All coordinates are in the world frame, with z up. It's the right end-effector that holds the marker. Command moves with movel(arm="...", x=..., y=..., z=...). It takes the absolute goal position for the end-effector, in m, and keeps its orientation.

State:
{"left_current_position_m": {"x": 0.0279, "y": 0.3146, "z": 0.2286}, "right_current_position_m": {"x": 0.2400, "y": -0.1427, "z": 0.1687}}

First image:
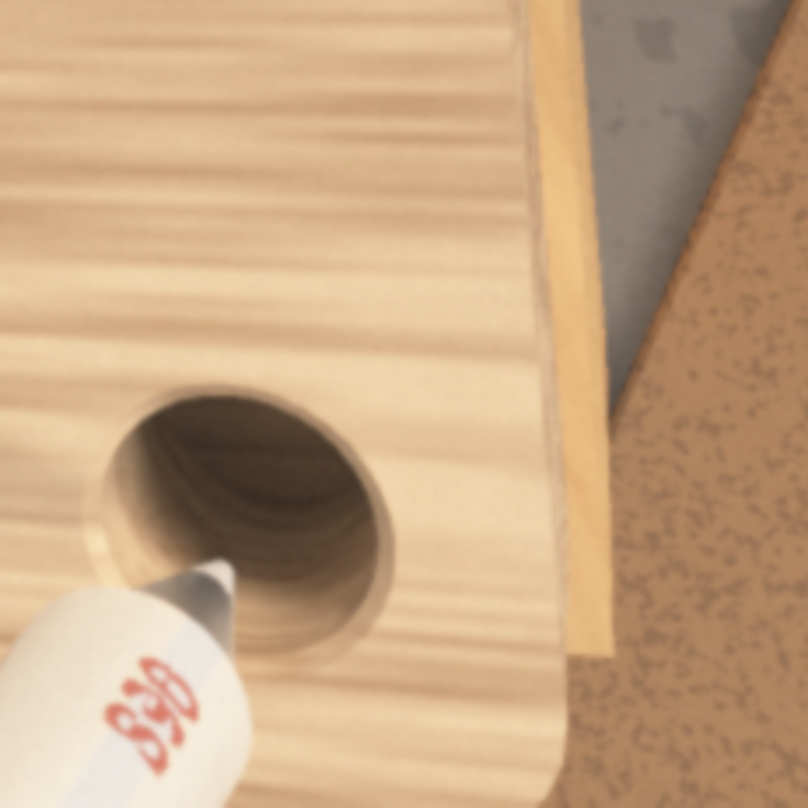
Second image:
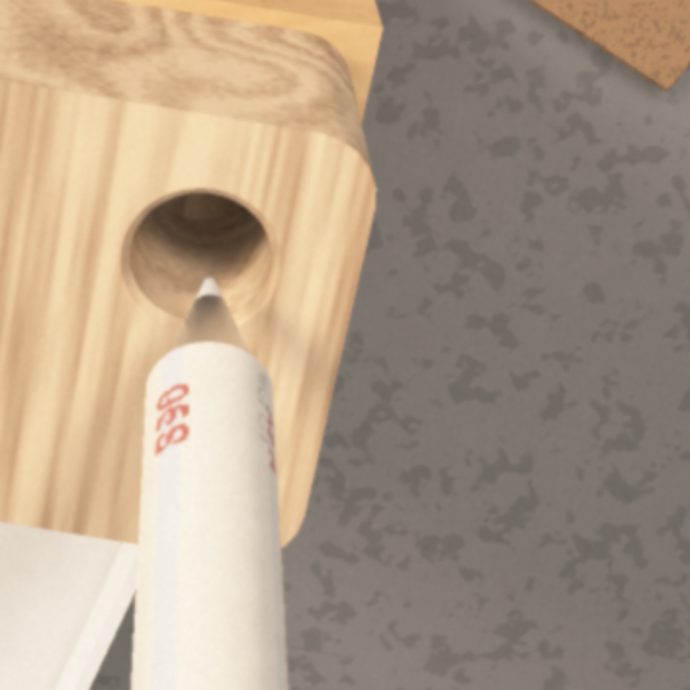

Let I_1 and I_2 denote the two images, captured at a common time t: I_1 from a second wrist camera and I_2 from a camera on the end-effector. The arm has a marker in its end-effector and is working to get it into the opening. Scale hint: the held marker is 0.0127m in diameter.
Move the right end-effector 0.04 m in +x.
movel(arm="right", x=0.2800, y=-0.1427, z=0.1687)
